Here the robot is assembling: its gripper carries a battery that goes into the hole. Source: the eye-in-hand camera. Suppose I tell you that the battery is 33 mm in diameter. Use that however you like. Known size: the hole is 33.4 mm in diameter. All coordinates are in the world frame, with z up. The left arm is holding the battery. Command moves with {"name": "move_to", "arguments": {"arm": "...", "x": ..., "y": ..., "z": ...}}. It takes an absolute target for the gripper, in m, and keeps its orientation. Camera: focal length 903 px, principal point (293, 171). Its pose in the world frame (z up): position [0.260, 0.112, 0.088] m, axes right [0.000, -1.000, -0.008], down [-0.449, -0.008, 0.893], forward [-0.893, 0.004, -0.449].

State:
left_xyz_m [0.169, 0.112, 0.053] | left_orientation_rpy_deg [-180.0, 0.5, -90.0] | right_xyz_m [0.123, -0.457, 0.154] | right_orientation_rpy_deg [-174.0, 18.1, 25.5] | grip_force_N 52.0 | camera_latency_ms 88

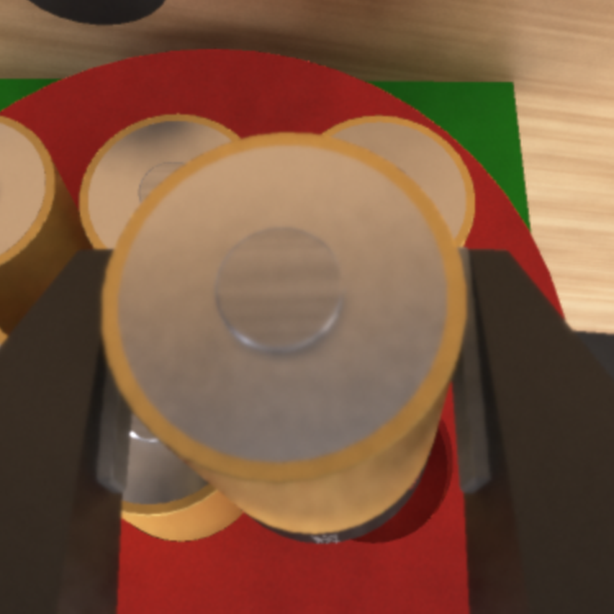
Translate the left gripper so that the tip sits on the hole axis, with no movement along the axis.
{"name": "move_to", "arguments": {"arm": "left", "x": 0.169, "y": 0.101, "z": 0.049}}
